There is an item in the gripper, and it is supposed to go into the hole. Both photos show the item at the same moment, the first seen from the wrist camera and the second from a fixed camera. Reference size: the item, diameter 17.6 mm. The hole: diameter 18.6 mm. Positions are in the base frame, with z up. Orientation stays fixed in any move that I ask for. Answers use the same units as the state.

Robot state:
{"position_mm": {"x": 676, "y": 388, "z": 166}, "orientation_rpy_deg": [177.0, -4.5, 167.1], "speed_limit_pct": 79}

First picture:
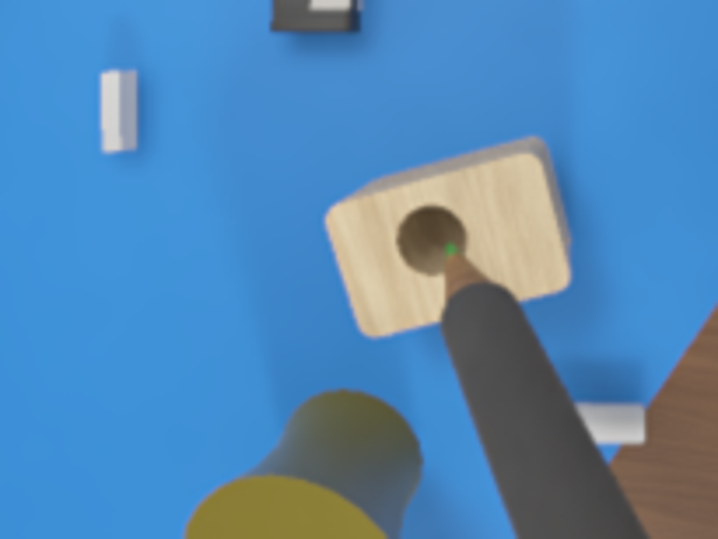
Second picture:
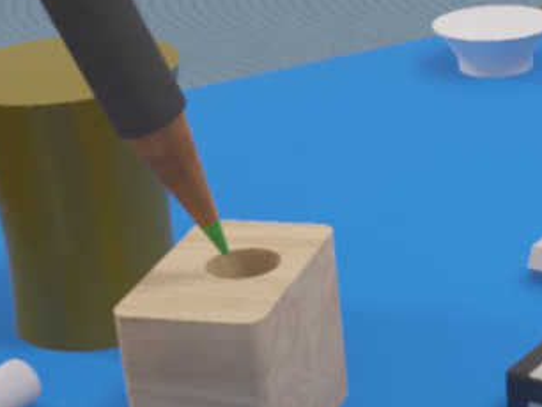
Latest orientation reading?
[177.0, -4.5, 167.1]
